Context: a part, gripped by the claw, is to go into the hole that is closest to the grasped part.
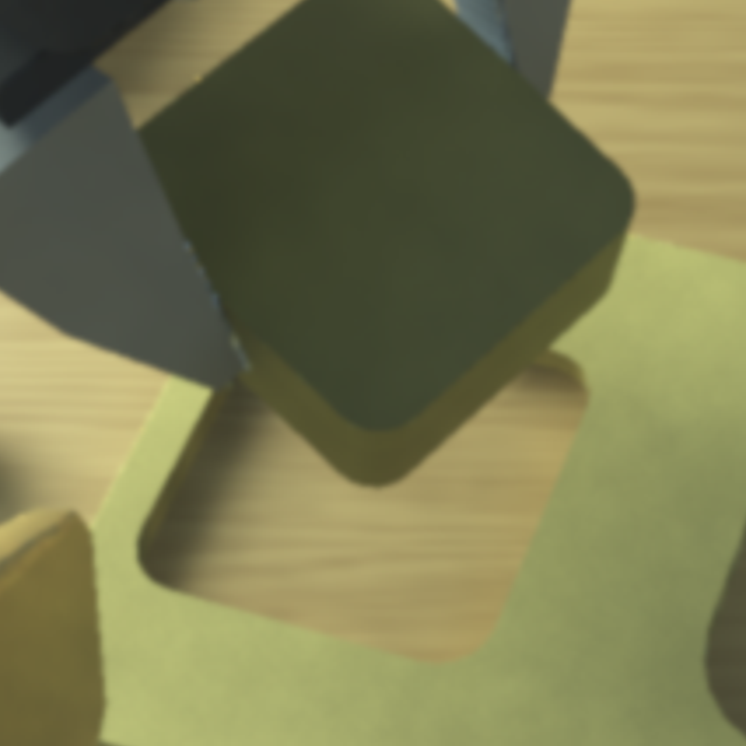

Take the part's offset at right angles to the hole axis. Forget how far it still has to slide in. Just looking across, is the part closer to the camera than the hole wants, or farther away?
farther away
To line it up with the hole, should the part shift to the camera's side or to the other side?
the camera's side
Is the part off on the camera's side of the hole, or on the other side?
the other side
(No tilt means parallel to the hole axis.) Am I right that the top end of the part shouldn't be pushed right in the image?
Yes
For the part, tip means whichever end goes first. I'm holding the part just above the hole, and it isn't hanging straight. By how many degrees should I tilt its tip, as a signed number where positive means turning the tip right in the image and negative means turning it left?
8.2°
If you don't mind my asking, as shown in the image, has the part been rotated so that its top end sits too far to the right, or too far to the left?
Its top end sits 8.2° too far to the right.
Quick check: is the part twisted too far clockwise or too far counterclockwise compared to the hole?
clockwise
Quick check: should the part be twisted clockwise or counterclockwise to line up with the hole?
counterclockwise
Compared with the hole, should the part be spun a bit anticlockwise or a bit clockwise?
anticlockwise
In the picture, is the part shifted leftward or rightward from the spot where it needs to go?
It's shifted rightward.
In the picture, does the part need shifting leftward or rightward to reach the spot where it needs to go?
It needs shifting leftward.
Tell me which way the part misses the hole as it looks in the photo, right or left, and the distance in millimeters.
Right, 11 millimeters
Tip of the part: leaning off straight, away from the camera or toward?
Away
